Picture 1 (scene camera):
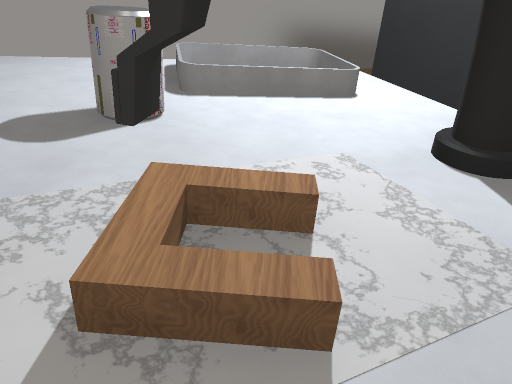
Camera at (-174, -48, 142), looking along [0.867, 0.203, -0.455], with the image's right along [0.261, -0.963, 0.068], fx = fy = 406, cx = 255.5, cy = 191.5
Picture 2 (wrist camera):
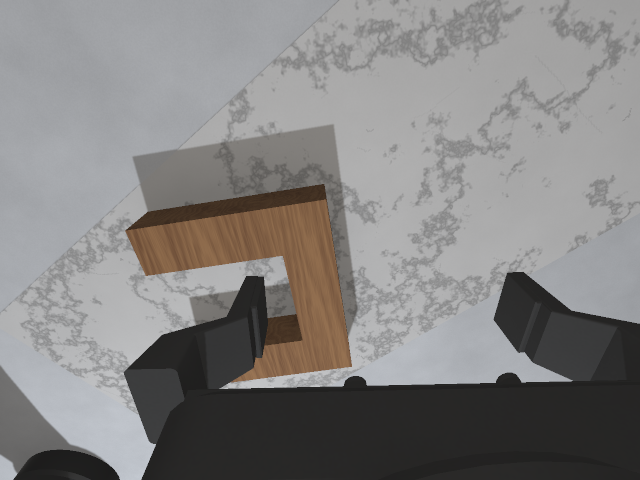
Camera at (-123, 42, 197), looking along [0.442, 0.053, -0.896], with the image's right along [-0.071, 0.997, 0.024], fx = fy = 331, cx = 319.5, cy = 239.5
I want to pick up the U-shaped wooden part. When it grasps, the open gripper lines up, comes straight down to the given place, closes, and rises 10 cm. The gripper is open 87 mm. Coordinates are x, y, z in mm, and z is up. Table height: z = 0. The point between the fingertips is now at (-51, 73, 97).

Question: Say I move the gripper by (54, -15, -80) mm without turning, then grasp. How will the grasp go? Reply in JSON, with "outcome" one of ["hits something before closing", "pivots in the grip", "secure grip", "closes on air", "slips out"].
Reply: {"outcome": "secure grip"}

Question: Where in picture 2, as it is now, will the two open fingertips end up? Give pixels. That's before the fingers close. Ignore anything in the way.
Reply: (258, 291) and (390, 289)

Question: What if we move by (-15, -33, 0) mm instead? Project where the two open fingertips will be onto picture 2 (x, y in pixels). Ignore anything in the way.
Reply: (171, 261) and (422, 257)

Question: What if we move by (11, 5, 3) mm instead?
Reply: (279, 330) and (508, 326)

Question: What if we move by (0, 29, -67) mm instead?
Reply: (333, 229) and (488, 227)
